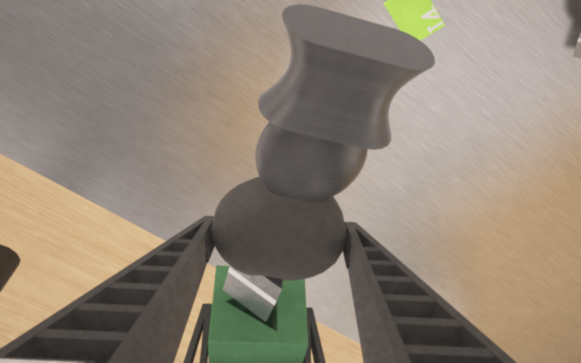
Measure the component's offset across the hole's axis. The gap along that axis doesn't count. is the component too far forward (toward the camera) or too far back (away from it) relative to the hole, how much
too far back, 0.8 mm
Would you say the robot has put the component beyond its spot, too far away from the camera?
Yes
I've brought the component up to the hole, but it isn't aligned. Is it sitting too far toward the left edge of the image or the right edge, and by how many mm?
The left edge, 2.5 mm
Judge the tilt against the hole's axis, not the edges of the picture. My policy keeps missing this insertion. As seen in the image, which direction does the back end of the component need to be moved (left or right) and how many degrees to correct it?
Left, 8.8 degrees
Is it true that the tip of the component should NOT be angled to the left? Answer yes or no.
yes
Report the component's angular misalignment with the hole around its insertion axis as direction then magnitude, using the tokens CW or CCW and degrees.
CW 3.1
